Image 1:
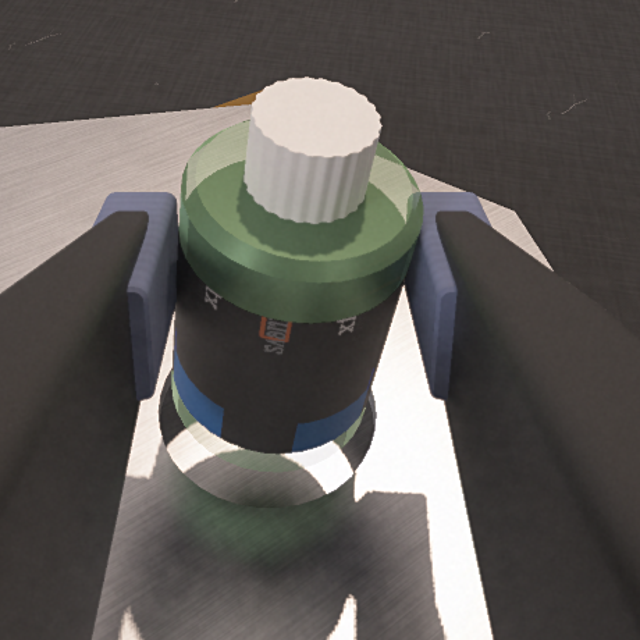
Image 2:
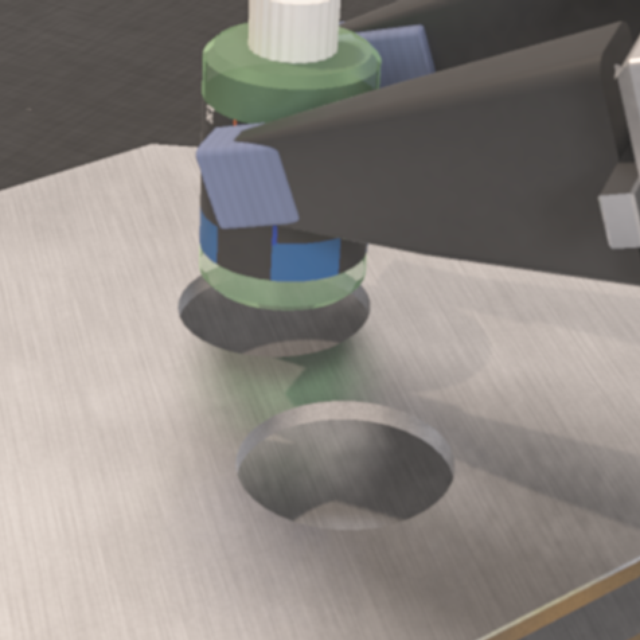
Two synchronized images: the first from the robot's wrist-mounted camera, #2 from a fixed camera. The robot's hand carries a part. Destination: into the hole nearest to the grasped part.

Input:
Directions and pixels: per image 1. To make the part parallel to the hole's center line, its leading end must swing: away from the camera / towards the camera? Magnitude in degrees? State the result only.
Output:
1° towards

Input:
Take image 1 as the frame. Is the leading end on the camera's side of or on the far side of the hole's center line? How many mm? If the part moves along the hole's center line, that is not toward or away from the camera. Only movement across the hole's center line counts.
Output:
1.9 mm to the camera's side

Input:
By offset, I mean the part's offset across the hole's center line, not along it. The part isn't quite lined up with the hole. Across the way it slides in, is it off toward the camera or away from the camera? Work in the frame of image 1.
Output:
toward

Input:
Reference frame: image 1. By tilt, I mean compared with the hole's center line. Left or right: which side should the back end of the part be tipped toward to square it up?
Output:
Left
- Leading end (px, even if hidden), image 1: (269, 388)
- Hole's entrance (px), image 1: (268, 404)
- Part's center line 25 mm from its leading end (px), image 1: (284, 300)
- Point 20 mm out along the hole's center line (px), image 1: (272, 338)
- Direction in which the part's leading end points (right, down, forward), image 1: [-0.12, 0.76, 0.64]
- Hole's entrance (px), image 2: (274, 304)
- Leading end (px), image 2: (282, 275)
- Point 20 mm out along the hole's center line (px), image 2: (273, 223)
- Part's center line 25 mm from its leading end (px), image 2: (287, 168)
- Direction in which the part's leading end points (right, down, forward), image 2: [-0.04, 0.86, 0.51]
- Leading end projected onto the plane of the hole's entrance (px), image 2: (282, 306)
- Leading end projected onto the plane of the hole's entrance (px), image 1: (267, 413)

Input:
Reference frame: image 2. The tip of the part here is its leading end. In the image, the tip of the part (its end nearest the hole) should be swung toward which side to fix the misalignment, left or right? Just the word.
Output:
right

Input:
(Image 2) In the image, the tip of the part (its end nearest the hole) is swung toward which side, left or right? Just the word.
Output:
left
